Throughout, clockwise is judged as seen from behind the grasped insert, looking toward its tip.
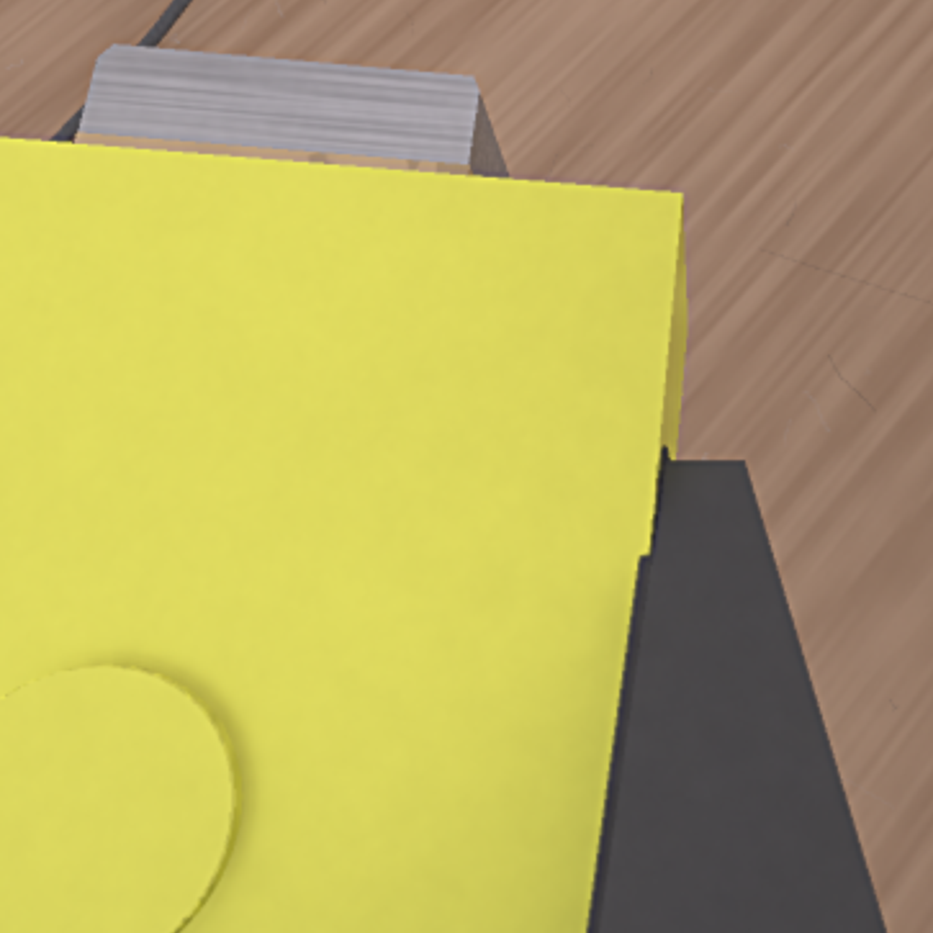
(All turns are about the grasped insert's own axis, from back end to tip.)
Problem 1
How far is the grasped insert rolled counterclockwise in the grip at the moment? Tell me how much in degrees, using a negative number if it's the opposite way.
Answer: -8
